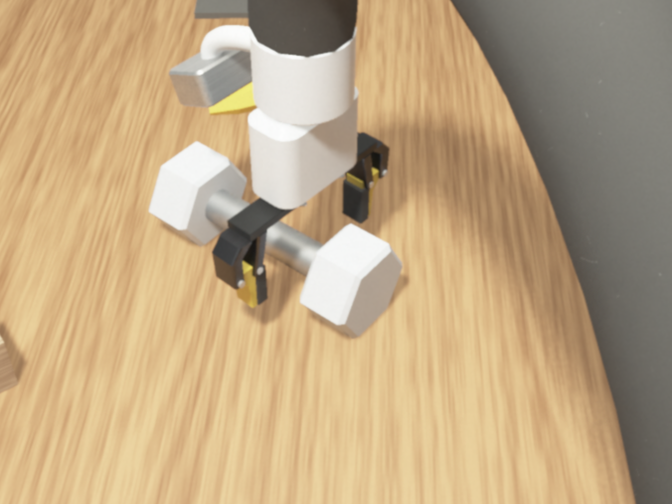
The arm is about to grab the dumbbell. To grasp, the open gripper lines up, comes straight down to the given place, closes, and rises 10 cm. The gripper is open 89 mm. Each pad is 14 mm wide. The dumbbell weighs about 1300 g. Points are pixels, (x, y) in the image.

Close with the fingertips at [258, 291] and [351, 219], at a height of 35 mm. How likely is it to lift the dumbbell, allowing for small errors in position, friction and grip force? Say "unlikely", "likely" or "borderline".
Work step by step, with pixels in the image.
Way in: clear.
The fingers overlap it by 7 mm from their tips.
They meet a corner or a slope.
That's too steep for friction to hold.
Answer: unlikely
